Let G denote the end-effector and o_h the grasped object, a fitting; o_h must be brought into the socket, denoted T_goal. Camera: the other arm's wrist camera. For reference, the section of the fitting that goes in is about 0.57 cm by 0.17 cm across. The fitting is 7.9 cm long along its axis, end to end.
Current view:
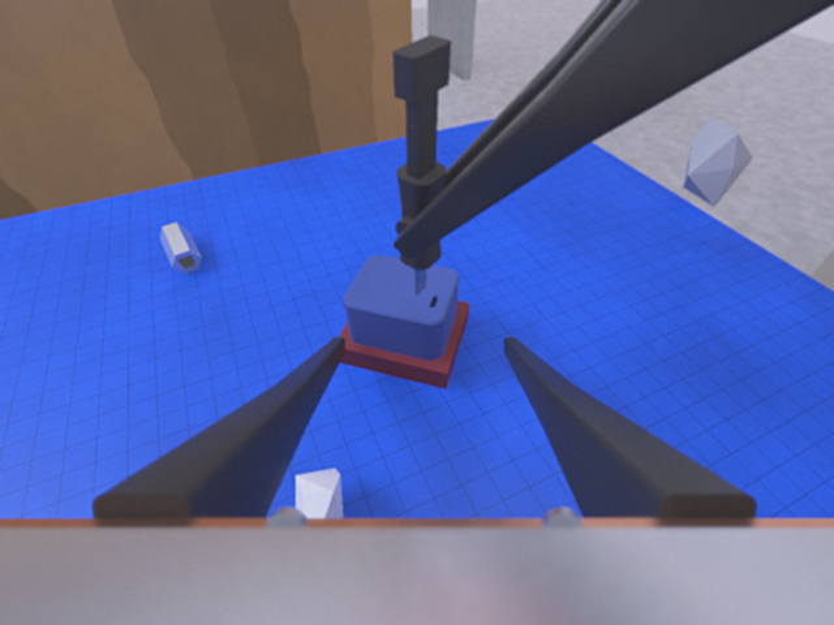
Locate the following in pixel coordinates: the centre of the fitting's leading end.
[420, 290]

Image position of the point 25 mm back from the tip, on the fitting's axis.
[420, 236]

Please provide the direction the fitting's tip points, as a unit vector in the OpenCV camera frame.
[-0.01, 0.65, 0.76]

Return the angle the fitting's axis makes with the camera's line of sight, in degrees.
44

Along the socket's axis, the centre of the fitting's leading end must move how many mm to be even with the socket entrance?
9.5 mm

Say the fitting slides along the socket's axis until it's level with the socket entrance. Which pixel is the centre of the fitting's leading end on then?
[420, 308]

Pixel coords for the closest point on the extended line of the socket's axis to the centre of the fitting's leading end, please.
[434, 283]

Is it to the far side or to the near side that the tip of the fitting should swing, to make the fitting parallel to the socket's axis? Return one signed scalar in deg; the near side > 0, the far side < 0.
2

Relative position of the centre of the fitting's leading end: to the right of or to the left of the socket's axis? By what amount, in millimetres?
5.1 mm left

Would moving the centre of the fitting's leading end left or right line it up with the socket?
right

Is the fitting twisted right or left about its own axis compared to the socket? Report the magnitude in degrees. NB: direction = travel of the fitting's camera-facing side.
Can't tell exactly from this view: somewhere between 25 deg left and 4 deg right. A closer look or another angle would help.

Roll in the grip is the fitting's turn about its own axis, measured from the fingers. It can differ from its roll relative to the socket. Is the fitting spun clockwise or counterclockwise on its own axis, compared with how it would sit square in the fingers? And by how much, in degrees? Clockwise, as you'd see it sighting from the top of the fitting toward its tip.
Unclear from this view: somewhere between 28 deg clockwise and 1 deg counterclockwise. A closer look or another angle would help.

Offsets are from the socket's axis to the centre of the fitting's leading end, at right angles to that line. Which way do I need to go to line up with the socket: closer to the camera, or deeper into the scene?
Deeper into the scene.
